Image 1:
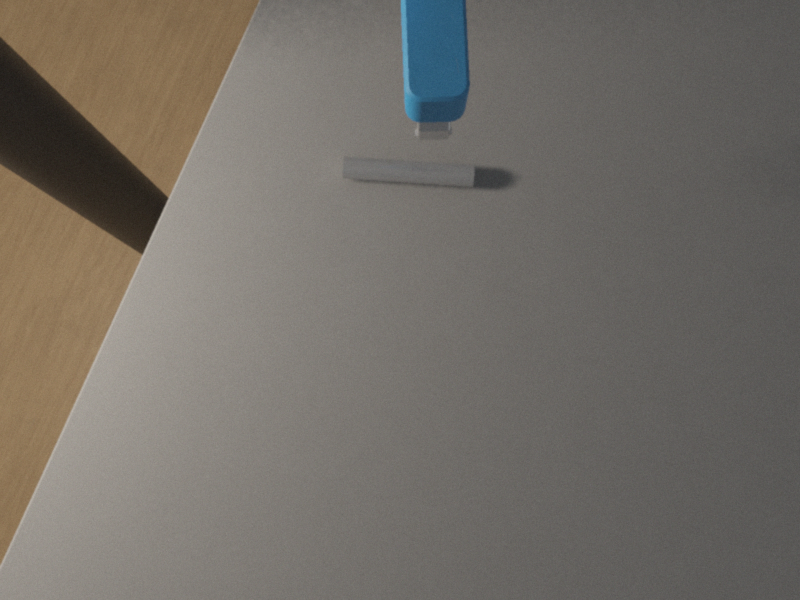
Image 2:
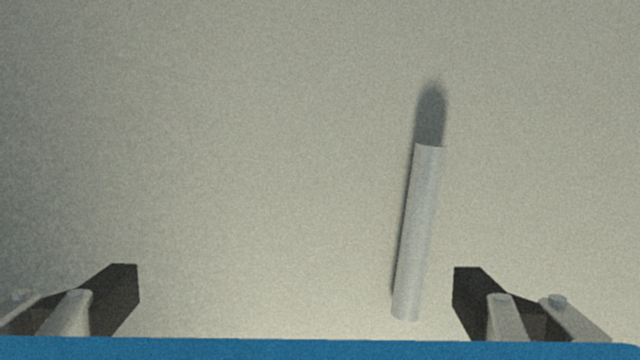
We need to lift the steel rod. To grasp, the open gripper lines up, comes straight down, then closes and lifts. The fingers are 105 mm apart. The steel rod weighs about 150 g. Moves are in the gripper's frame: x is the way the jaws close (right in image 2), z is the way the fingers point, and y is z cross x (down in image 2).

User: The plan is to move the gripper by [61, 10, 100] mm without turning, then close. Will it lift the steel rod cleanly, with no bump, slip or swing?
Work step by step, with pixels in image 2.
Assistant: Open fingertips: [321, 226] and [519, 228]
Their height above the table: 8 mm
Way in: clear.
The fingers overlap it by 8 mm from their tips.
Width at the pads: 17 mm
Once gripped, the pads press on it head-on.
Weight: about 150 g
Center of mass: [417, 232], 3 mm horizontally from the middle of where it's gripped
The pads can hold that.
Answer: Yes
